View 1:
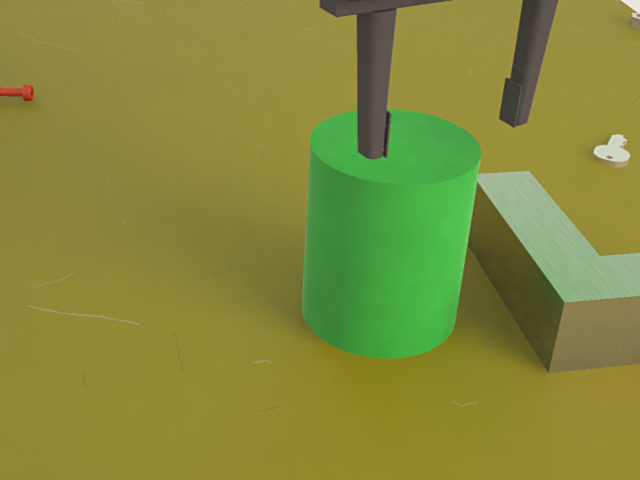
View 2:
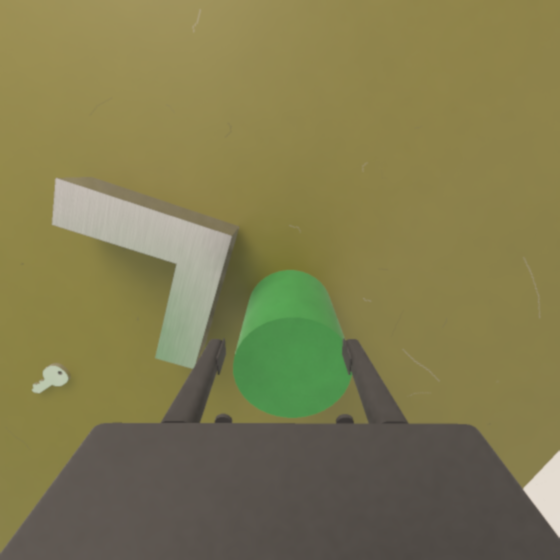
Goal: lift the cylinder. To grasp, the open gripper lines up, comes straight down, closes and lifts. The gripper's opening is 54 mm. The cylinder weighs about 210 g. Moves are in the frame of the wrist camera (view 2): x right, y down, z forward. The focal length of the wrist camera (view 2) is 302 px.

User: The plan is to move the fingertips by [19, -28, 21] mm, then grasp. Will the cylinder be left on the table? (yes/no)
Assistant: yes
